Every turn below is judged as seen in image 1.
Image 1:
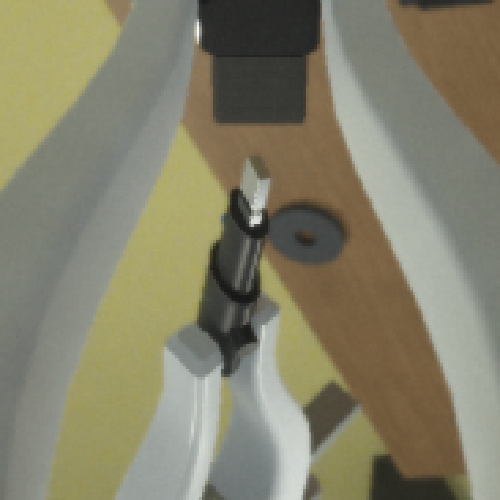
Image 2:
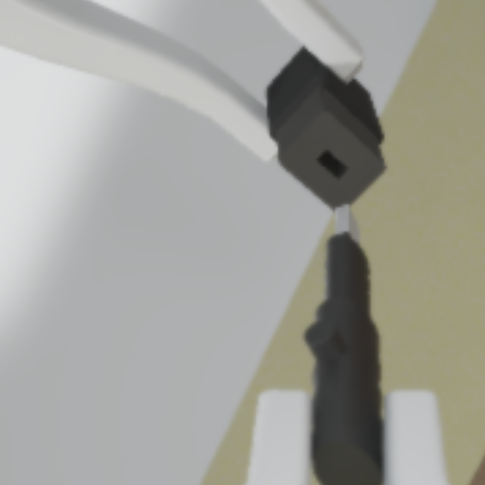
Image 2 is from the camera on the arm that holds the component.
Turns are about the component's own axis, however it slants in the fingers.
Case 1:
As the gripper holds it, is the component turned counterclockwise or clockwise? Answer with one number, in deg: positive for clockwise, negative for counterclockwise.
22

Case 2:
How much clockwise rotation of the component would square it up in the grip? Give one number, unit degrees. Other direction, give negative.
-22
